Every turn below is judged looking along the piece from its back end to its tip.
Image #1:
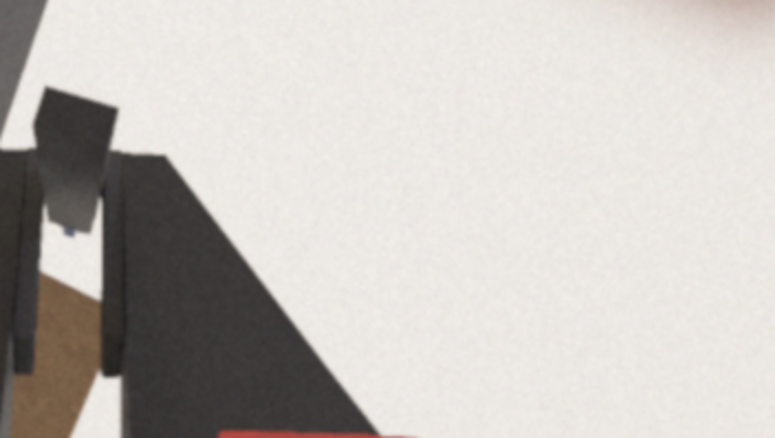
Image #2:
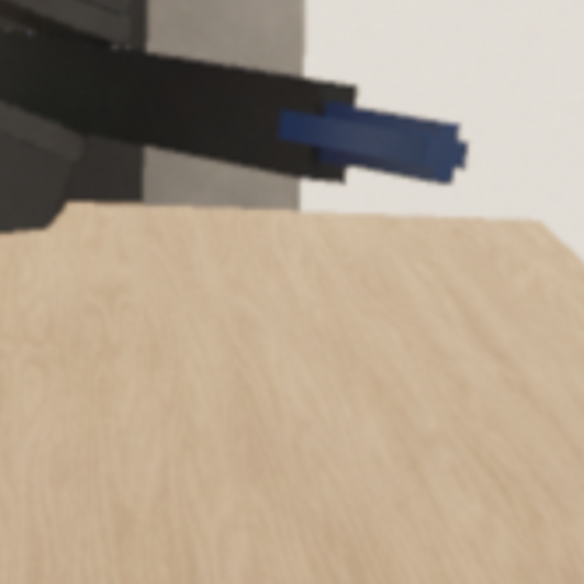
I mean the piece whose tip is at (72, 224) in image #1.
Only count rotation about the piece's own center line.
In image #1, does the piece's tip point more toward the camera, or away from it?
away
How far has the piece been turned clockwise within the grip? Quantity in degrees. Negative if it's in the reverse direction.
+15
